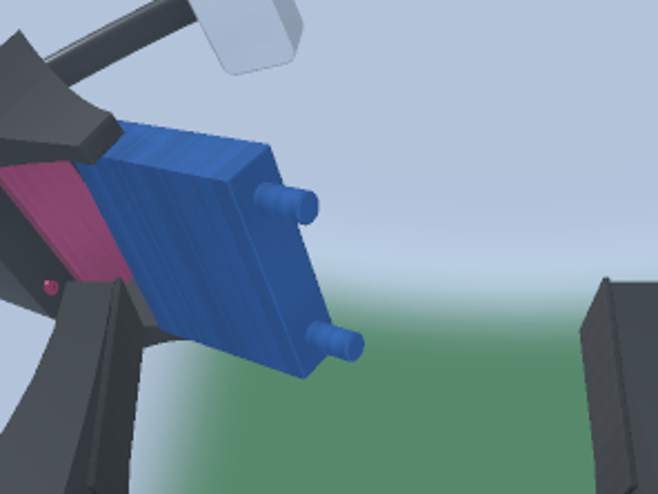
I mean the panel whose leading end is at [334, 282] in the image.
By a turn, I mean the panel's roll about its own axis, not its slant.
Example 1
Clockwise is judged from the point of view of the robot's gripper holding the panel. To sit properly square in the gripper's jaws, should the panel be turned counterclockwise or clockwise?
clockwise

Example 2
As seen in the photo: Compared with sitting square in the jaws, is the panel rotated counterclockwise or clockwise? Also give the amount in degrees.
clockwise, 9°

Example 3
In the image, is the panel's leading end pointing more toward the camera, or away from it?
toward

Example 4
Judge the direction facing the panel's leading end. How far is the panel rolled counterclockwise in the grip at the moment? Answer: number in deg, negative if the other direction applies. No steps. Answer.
-9

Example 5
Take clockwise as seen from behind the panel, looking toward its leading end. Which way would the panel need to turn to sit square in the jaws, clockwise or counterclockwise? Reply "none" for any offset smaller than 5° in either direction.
clockwise
